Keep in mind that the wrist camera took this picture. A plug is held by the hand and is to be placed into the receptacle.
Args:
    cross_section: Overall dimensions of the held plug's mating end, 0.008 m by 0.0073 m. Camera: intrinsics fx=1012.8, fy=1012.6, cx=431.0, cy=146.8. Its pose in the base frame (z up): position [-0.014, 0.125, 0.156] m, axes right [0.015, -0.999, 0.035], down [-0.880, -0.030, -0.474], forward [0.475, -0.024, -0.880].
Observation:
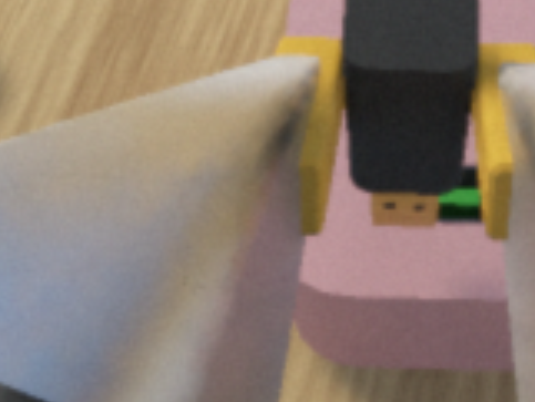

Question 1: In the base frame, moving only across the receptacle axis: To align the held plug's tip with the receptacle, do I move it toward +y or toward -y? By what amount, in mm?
-y, 7.1 mm
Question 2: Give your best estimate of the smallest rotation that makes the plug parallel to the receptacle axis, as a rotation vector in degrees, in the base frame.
[0, -2, 0]
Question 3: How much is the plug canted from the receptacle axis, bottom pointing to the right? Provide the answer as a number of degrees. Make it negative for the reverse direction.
0
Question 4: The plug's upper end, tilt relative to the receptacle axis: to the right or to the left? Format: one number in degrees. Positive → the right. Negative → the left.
0
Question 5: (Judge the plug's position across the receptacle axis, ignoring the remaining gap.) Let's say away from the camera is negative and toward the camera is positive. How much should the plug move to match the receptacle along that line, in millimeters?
-5.6 mm
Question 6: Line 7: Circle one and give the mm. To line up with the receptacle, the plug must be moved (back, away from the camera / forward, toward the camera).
Back, away from the camera, 5.6 mm
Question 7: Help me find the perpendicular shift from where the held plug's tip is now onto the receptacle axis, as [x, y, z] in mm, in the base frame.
[5.1, -7.1, 0.0]
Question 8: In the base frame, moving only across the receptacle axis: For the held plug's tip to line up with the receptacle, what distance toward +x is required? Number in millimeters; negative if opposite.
+5.1
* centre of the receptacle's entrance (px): (457, 193)
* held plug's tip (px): (404, 201)
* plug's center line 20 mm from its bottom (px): (407, 117)
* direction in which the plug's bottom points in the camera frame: [-0.04, 0.51, 0.86]
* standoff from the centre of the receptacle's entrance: 7.9 mm
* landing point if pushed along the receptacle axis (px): (403, 226)
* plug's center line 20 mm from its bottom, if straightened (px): (406, 123)
